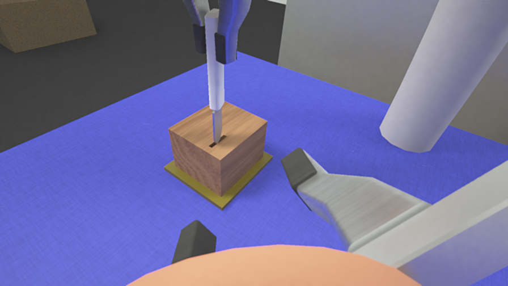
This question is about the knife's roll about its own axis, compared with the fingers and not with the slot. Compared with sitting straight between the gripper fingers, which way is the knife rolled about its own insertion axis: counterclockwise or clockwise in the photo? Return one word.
counterclockwise
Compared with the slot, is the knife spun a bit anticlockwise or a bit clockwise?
anticlockwise
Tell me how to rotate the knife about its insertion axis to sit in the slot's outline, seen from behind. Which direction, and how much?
Clockwise, 22 degrees
